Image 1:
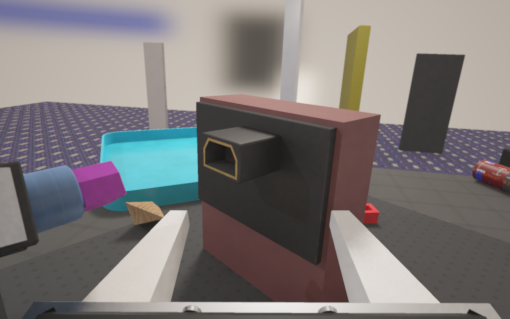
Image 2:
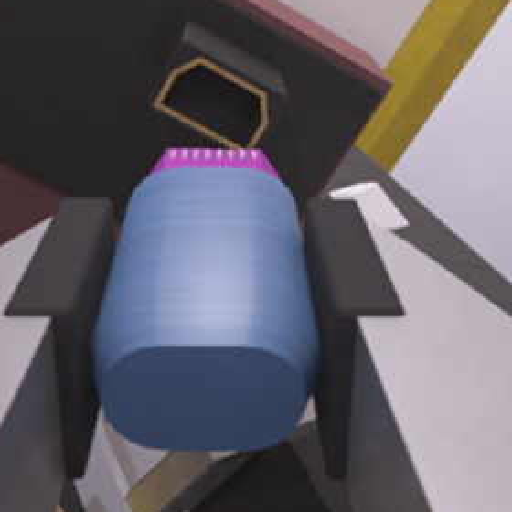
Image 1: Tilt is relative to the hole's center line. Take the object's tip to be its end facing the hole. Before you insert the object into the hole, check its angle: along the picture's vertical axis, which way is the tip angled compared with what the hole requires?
Up
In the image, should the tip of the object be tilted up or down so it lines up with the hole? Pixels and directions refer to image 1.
down
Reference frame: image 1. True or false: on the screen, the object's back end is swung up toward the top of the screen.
False
